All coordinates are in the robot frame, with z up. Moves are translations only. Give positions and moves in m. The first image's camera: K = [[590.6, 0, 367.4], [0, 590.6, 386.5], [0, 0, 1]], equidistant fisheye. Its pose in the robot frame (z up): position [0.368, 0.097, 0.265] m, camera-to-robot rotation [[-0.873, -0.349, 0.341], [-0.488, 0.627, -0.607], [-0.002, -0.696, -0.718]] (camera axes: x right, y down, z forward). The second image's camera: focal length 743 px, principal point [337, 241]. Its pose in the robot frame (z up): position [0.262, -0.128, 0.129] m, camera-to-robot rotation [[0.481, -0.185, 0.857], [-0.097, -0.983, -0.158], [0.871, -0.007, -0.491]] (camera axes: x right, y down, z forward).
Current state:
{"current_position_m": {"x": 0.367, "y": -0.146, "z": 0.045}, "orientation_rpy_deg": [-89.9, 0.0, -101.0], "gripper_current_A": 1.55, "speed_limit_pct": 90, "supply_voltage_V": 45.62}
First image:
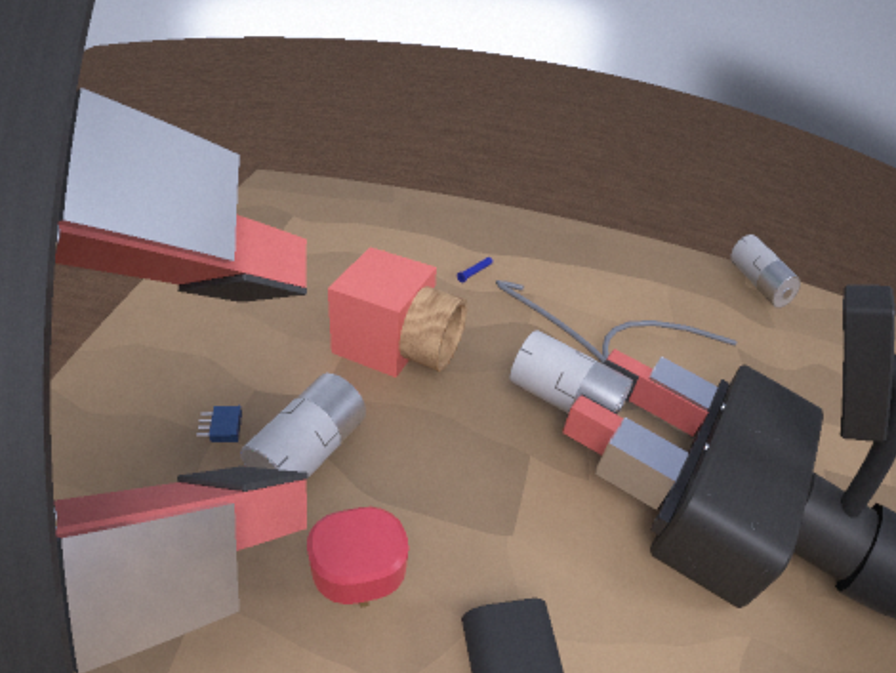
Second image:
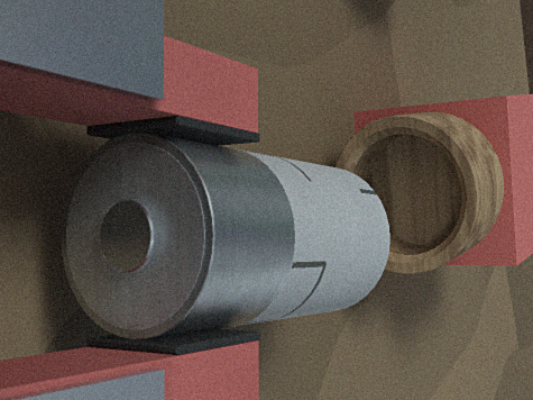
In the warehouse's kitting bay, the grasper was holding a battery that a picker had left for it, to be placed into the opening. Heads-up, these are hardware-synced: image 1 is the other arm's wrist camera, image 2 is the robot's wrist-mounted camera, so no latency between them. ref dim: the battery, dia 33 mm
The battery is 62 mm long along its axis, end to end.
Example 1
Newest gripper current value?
1.55 A
